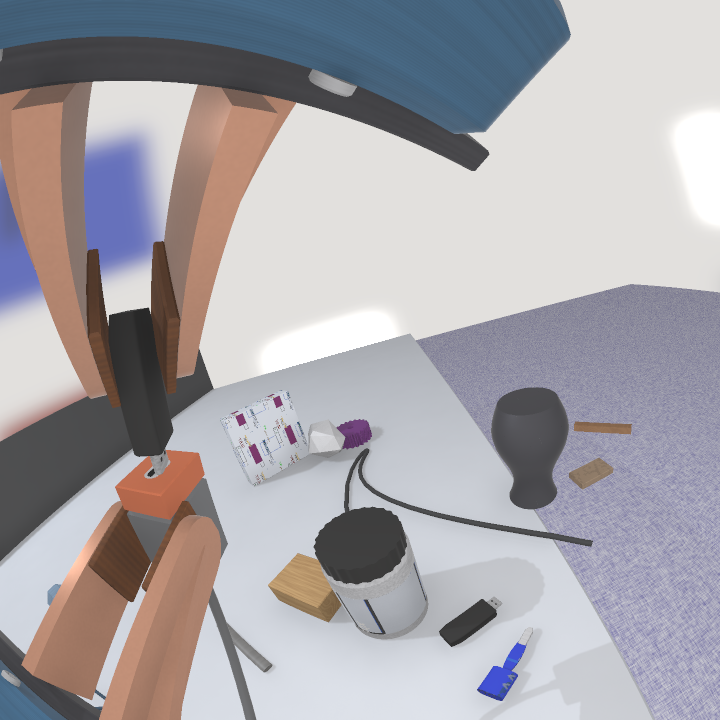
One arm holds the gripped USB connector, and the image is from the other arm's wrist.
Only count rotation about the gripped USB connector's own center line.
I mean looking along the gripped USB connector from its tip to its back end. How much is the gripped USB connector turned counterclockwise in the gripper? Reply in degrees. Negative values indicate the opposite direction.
+25
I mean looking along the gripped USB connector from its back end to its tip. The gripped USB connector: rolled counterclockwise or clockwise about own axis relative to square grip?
clockwise
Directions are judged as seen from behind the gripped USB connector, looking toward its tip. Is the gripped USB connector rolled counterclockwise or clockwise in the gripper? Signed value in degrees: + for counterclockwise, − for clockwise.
-25
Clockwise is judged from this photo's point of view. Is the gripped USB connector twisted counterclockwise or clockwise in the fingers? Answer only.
clockwise
